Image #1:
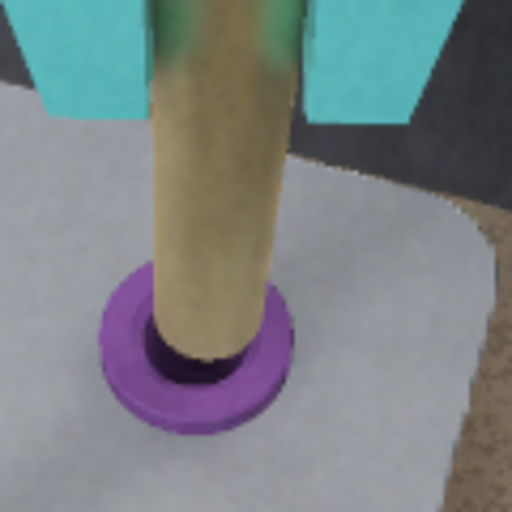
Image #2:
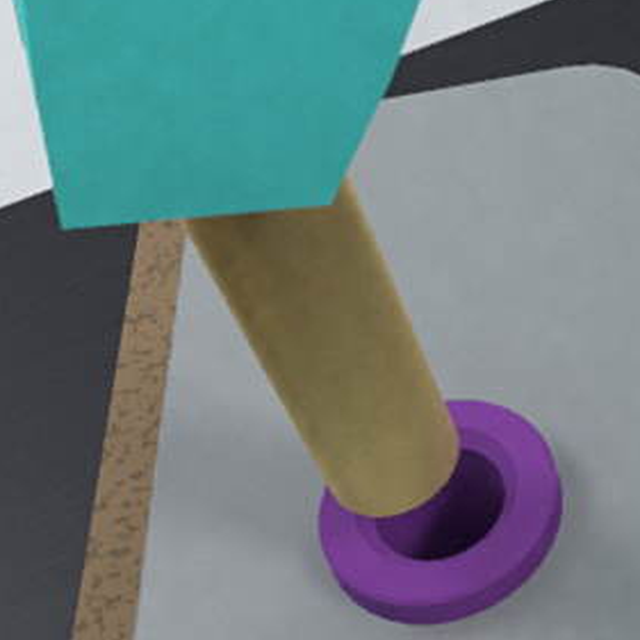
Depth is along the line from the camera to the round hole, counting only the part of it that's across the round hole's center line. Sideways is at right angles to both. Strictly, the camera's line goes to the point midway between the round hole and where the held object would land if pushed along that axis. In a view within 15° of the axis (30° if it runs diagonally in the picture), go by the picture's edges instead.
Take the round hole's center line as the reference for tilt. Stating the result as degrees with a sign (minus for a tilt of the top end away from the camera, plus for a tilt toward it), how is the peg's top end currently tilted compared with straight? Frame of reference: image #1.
+2°

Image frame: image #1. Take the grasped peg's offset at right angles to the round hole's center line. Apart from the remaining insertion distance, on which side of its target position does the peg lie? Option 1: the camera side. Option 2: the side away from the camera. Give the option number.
1

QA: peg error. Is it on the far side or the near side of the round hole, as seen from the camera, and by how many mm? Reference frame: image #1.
Near side, 2 mm

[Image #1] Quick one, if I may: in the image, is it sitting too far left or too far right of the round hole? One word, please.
right

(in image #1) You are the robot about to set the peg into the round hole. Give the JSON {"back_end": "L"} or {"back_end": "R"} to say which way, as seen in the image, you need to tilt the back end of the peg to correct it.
{"back_end": "L"}

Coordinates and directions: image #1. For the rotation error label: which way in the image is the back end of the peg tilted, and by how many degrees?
Right, 2°

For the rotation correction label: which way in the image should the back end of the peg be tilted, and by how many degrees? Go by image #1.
Left, 2°
